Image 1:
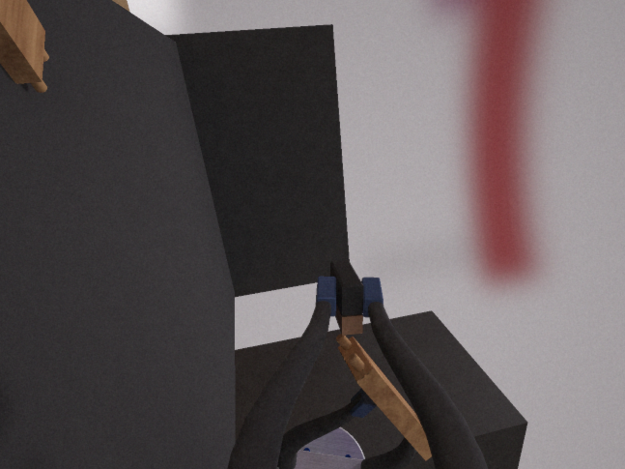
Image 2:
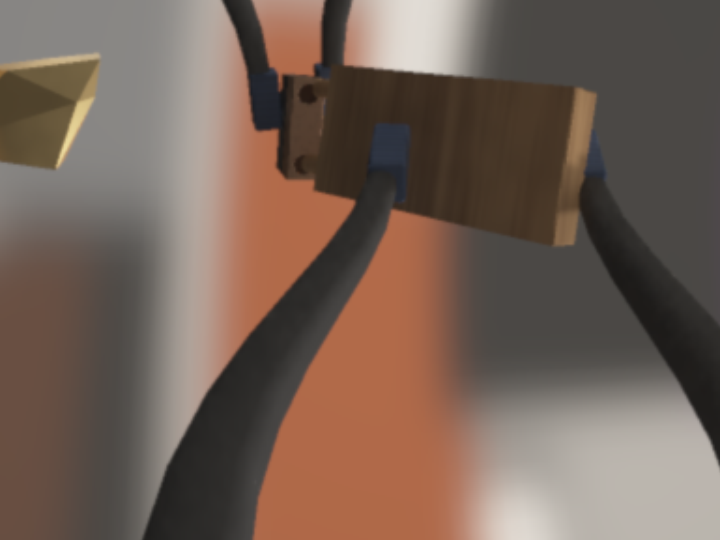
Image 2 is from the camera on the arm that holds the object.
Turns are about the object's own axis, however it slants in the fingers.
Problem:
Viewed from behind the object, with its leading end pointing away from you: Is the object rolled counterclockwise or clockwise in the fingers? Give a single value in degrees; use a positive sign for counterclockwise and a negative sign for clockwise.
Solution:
-12

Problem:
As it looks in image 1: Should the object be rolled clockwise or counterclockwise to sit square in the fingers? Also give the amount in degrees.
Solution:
12 degrees clockwise

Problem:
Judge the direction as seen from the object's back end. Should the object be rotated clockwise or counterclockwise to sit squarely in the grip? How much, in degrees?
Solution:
12 degrees counterclockwise

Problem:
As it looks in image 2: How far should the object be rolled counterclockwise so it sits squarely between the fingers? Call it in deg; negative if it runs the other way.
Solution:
12

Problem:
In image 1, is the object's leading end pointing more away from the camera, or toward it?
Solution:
toward
